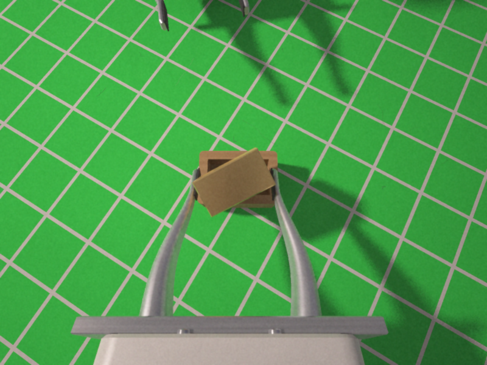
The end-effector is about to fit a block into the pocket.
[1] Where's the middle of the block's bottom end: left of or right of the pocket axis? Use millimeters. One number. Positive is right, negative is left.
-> -1.6
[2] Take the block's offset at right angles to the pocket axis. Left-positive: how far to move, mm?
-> -1.6 mm
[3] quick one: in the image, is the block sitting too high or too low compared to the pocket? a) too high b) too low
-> b
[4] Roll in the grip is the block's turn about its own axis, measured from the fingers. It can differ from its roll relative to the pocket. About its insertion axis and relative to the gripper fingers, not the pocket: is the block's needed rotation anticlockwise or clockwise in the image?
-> clockwise
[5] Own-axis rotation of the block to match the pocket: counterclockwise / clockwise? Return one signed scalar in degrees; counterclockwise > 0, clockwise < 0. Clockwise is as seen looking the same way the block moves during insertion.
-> -28
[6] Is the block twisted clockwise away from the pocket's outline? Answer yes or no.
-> No
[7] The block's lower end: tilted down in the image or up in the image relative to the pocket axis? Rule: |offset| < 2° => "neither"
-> up
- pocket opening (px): x=238, y=176
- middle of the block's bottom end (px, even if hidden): x=235, y=176
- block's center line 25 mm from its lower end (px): x=234, y=182
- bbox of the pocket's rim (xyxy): [206, 158, 269, 194]
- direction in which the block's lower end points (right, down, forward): [0.00, -0.16, 0.99]
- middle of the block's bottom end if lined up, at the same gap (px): x=238, y=172
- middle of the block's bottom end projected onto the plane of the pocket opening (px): x=236, y=180
